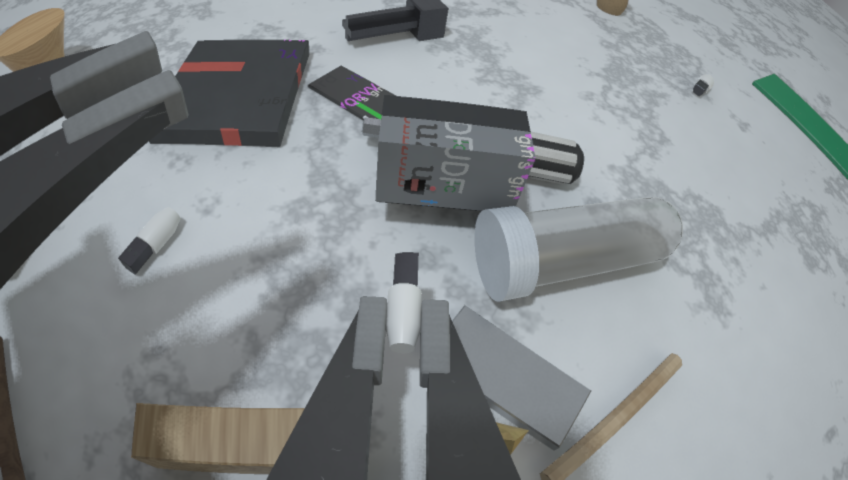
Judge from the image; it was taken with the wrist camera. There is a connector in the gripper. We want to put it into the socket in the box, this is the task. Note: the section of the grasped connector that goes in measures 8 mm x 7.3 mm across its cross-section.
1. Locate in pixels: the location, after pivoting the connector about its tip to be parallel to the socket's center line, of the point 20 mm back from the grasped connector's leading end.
[403, 316]
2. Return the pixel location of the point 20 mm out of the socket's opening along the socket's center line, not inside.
[412, 231]
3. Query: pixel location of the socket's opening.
[414, 186]
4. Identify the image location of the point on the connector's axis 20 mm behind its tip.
[403, 316]
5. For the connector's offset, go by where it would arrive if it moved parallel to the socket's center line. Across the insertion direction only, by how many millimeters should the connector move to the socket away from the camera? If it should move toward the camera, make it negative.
+3.0 mm
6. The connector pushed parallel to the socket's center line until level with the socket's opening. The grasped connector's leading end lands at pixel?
[410, 180]
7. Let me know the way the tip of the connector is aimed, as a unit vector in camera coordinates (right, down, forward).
[0.02, -0.82, 0.58]
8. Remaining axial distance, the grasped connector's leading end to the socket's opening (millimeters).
32.8 mm
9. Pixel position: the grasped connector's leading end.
[406, 258]
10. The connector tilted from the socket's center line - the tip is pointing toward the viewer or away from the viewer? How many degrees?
0°
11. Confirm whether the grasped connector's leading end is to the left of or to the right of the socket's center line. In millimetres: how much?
1.5 mm left
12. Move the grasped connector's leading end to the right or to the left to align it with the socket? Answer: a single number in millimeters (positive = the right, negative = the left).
1.5
